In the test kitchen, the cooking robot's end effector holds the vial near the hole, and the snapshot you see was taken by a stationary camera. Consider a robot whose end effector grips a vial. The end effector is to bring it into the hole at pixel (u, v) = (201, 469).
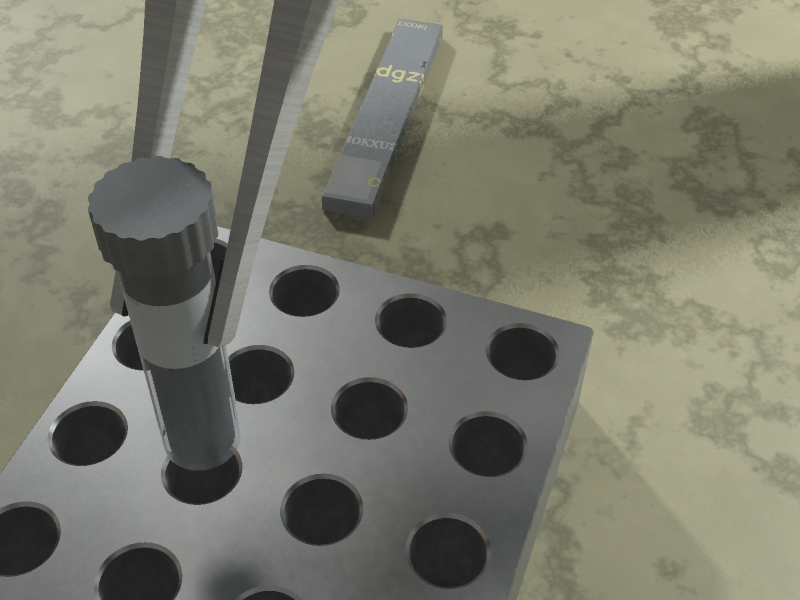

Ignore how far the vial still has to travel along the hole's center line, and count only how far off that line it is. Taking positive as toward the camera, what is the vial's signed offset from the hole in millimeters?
+19 mm

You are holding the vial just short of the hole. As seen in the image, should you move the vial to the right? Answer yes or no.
No

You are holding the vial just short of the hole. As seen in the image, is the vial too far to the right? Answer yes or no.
Yes
